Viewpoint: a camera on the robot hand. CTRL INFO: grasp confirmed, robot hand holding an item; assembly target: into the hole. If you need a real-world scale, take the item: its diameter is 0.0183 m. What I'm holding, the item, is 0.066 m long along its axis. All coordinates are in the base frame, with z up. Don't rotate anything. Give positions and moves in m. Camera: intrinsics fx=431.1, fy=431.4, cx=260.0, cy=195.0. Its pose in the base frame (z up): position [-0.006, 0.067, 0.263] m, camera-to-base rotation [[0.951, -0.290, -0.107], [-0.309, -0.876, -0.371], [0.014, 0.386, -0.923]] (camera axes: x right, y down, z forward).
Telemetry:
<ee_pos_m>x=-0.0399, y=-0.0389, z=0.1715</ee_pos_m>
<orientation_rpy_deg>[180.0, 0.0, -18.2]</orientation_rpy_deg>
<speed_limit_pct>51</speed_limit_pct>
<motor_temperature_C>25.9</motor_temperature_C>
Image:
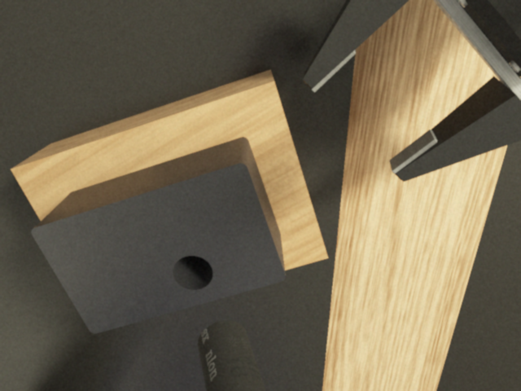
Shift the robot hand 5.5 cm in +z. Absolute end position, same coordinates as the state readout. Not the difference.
x=-0.0399, y=-0.0389, z=0.2265
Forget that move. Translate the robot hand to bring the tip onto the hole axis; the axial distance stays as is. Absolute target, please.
x=-0.0561, y=-0.0344, z=0.1715
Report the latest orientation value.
[180.0, 0.0, -18.2]
